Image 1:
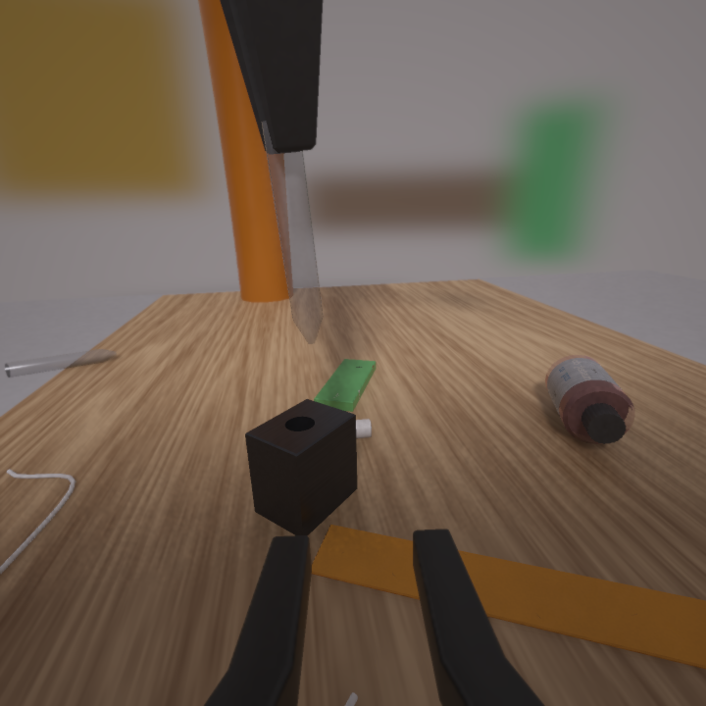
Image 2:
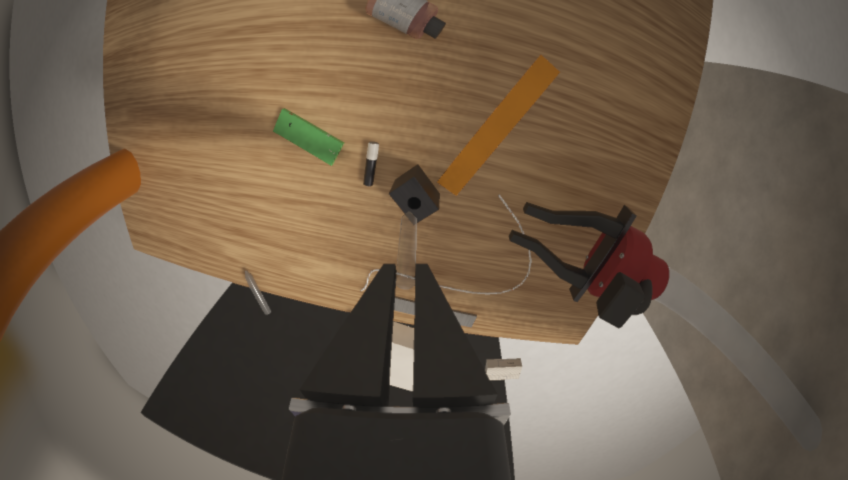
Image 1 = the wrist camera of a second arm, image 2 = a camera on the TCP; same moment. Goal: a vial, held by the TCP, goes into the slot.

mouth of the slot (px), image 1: (299,423)
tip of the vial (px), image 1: (311,342)
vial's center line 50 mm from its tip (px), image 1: (293,211)
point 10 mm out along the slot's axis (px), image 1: (298,402)
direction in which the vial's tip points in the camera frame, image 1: [0.08, 0.90, 0.43]
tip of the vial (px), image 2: (409,213)
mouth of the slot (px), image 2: (414,203)
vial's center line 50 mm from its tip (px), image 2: (407,252)
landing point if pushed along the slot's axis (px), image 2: (413,195)
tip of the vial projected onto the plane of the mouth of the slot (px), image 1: (316,420)
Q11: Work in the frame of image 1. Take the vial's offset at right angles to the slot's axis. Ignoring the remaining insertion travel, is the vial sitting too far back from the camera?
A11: Yes.
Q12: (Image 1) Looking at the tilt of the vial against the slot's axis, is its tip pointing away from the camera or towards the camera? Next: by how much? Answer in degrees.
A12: away, 5°
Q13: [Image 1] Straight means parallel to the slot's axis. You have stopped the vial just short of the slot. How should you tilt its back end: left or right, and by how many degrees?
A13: Right, 4°
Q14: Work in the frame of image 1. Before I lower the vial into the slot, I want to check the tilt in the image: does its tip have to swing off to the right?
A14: No
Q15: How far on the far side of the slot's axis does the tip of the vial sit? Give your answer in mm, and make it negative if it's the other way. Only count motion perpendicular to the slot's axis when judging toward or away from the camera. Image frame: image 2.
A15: -6.8
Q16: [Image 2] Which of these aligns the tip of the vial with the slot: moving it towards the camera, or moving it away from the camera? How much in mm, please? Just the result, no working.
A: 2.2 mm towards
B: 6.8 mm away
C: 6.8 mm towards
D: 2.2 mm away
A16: B
